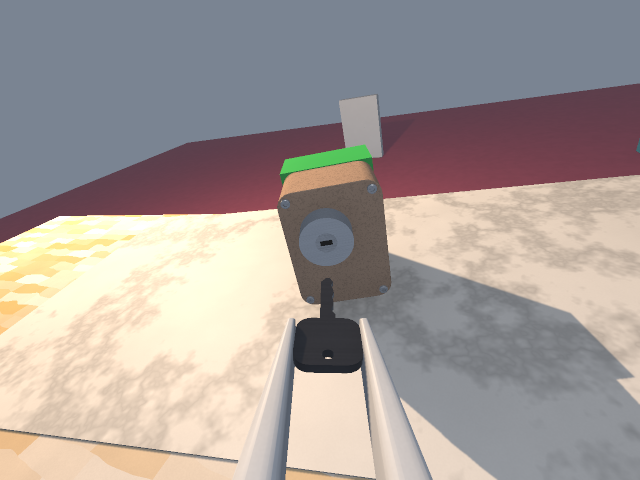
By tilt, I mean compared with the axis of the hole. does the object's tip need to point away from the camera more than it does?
no
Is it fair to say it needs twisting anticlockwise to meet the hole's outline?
Yes
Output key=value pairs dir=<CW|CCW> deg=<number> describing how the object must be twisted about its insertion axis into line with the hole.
dir=CCW deg=11
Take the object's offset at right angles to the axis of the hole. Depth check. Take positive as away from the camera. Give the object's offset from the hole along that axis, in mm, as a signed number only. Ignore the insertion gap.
+1.0
